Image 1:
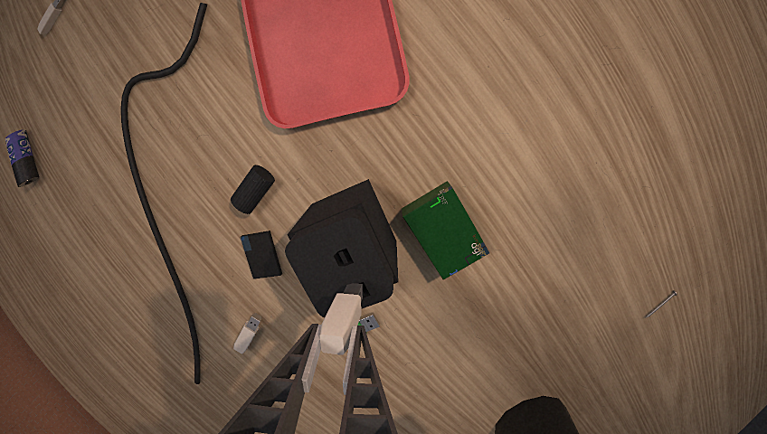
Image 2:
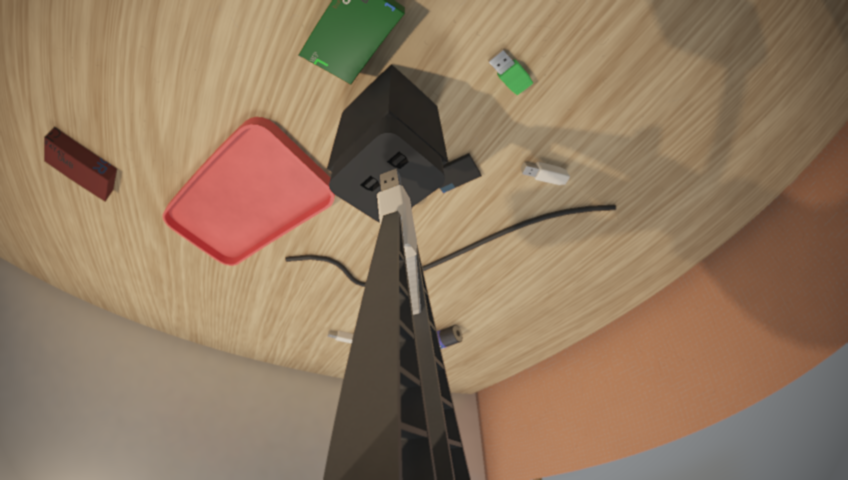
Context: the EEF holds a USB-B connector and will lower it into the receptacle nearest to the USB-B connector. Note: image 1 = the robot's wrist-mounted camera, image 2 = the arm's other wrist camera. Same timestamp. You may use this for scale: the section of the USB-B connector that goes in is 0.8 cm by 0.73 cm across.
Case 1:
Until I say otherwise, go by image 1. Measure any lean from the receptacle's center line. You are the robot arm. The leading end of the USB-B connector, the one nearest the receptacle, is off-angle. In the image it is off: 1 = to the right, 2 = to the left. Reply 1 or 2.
1
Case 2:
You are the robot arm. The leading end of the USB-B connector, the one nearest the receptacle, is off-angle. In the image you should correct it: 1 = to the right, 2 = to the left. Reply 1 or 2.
2
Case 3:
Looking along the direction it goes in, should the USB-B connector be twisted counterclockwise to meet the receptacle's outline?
Yes.
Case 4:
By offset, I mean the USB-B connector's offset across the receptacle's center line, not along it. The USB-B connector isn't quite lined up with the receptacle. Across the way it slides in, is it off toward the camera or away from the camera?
toward
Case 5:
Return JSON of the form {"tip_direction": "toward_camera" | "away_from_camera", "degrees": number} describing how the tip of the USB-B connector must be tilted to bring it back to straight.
{"tip_direction": "away_from_camera", "degrees": 5}
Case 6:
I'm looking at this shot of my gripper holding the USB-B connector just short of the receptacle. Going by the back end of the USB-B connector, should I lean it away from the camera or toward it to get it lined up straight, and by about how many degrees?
Toward the camera, 5°
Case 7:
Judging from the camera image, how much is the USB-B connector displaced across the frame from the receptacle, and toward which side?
3 mm toward the left
